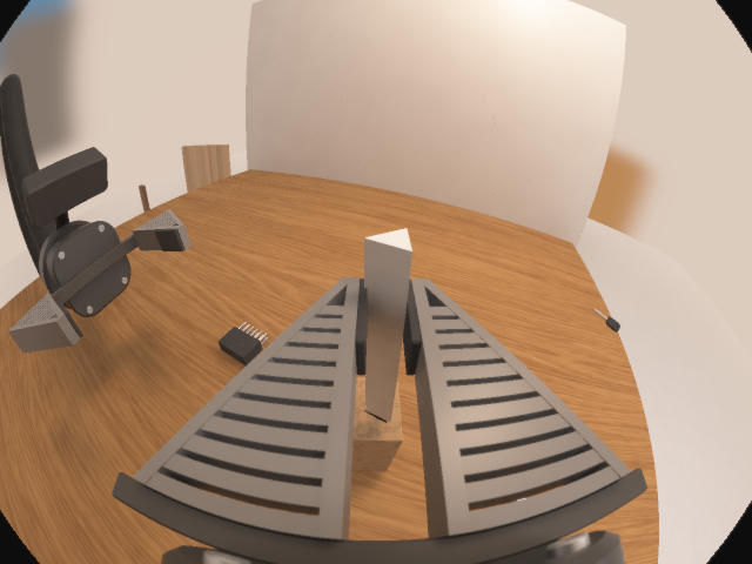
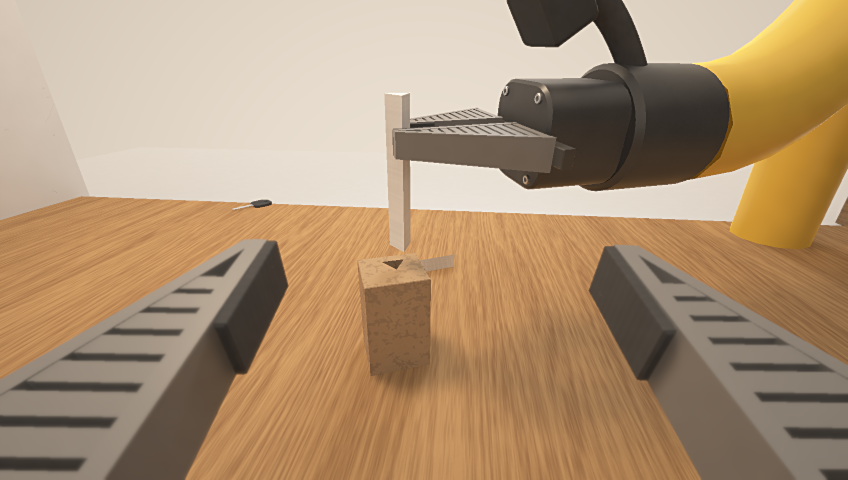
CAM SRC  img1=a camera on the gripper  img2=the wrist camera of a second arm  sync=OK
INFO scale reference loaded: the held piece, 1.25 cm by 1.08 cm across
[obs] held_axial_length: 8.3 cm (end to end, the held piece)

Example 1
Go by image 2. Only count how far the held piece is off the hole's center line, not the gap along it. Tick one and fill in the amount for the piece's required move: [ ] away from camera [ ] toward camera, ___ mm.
Toward camera, 1 mm

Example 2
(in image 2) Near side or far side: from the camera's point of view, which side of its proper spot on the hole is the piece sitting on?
Far side

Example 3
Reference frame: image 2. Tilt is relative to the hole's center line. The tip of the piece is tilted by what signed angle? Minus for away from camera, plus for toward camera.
-4°

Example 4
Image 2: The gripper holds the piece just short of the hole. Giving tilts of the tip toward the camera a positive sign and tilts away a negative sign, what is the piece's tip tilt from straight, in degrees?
-4°

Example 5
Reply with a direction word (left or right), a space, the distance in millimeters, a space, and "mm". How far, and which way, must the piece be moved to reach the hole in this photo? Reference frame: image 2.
left 5 mm

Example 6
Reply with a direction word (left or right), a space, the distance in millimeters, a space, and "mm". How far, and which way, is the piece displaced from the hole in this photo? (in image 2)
right 5 mm

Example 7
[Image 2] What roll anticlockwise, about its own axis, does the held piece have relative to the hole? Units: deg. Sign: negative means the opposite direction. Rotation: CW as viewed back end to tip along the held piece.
-1
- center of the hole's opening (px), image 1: x=378, y=411
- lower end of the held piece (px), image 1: x=382, y=410
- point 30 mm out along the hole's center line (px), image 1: x=386, y=377
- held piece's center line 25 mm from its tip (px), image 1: x=384, y=379
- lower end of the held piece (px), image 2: x=401, y=246
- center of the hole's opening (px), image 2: x=394, y=263
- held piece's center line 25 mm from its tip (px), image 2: x=400, y=206
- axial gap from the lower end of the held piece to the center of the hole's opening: 10 mm
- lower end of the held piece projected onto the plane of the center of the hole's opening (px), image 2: x=402, y=262
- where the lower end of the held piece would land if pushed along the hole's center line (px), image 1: x=379, y=420

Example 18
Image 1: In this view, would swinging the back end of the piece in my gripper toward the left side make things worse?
Yes

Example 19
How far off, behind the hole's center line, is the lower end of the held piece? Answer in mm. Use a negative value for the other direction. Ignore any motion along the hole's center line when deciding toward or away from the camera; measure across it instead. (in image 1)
-5

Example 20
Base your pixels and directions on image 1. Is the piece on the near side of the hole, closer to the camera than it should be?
Yes

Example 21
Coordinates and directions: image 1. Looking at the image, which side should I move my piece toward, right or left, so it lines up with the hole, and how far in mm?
Left, 1 mm
